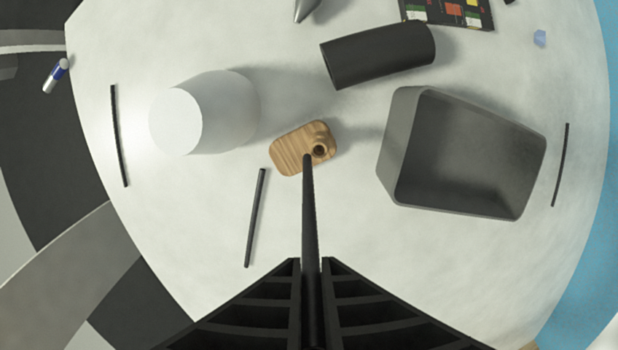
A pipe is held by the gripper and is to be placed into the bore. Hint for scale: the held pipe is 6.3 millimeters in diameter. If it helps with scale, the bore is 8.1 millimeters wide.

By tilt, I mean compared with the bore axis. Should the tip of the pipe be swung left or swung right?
It should be swung right.
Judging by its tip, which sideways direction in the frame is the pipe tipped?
Left
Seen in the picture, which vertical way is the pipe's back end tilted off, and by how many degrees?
Down, 6°
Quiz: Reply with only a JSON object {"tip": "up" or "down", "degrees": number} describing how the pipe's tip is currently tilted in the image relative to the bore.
{"tip": "up", "degrees": 6}
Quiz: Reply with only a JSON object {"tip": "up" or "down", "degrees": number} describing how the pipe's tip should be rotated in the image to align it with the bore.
{"tip": "down", "degrees": 6}
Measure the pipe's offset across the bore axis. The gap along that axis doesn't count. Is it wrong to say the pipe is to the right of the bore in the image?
Yes
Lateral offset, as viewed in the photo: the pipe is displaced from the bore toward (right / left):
Left
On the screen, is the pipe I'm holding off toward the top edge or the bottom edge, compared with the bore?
bottom
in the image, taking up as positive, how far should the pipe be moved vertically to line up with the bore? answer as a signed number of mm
+4.6 mm
